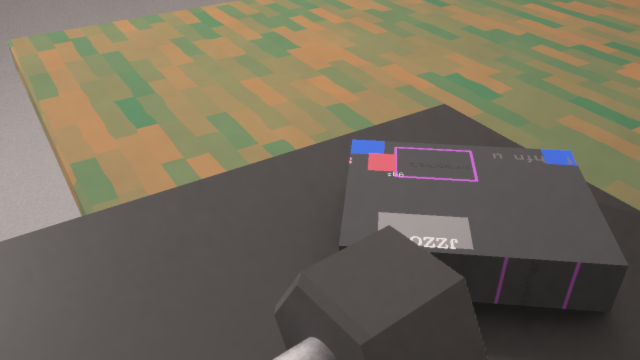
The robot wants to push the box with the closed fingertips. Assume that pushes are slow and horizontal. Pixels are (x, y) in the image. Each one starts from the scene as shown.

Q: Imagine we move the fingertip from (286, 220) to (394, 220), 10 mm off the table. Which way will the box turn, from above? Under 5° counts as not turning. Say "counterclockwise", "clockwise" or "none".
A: none

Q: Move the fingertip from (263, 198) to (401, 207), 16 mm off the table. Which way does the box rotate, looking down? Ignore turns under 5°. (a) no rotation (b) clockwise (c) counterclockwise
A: a

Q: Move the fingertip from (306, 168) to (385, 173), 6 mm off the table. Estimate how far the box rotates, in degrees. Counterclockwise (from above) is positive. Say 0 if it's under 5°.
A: -19
